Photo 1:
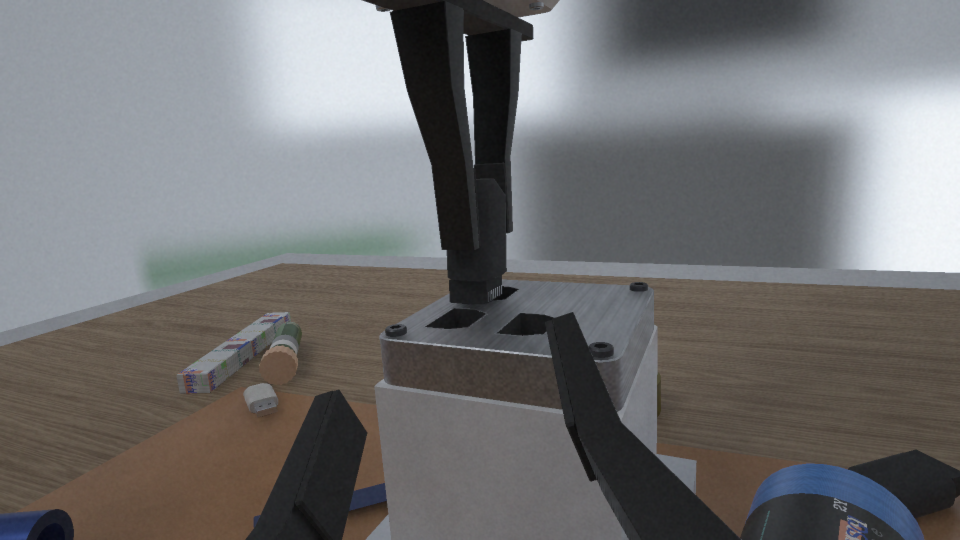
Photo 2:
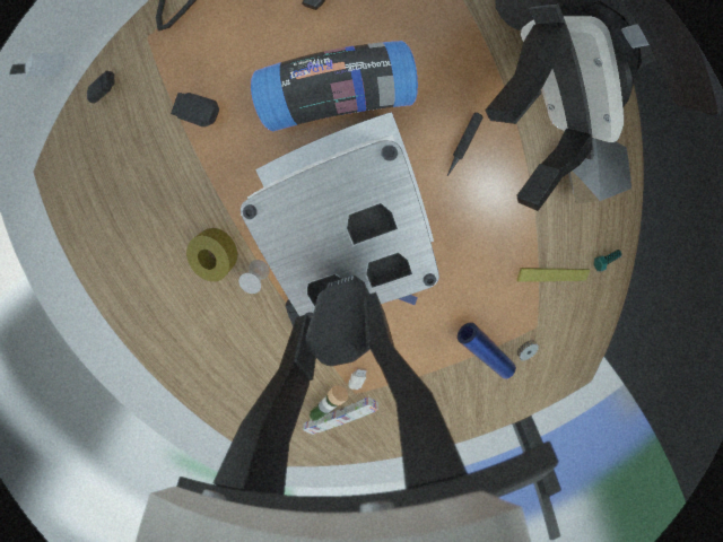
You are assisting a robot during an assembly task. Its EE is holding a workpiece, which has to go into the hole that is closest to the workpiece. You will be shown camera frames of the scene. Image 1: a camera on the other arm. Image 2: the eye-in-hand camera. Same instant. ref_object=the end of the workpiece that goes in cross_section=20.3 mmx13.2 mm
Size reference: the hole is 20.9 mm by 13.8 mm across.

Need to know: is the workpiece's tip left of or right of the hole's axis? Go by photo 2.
right
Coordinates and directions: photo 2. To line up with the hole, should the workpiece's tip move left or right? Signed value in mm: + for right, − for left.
-9.4
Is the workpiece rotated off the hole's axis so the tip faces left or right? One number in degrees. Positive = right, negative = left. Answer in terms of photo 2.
3
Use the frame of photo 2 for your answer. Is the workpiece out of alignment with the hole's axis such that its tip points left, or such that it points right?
right
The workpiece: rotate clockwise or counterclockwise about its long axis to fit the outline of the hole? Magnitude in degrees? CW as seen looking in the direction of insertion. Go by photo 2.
0°
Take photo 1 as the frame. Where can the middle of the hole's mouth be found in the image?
(495, 293)
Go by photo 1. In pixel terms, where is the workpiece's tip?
(478, 297)
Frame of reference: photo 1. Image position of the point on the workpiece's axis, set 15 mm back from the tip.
(477, 257)
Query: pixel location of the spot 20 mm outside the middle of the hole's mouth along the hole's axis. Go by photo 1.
(492, 241)
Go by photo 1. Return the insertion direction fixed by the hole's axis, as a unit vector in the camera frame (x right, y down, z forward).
[0.06, 0.98, 0.21]
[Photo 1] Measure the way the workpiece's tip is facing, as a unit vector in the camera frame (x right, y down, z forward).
[0.03, 0.98, 0.18]
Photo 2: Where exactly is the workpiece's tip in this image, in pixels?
(346, 290)
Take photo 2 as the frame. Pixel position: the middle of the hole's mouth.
(326, 290)
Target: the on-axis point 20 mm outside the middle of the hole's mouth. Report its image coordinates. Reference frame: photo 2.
(322, 315)
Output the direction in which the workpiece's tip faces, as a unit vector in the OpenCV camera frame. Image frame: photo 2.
[0.06, -0.46, 0.89]
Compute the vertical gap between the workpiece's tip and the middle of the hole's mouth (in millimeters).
0.6 mm
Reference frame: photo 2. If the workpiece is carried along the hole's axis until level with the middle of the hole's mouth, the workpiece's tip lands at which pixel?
(346, 289)
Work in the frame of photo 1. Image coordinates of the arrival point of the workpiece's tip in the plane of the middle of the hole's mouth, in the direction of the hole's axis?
(478, 299)
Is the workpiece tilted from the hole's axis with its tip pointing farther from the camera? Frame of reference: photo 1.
no
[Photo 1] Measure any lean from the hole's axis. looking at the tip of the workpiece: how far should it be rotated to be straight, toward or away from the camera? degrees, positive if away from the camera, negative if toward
+2°
